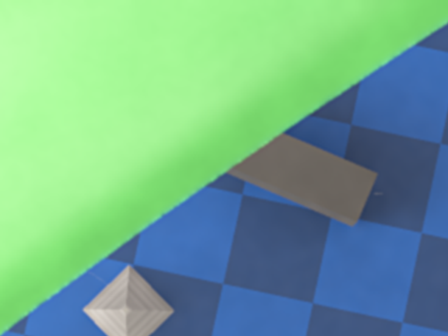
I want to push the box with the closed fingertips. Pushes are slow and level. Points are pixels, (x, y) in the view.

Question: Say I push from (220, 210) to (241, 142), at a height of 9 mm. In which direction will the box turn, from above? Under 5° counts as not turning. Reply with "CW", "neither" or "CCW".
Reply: CW
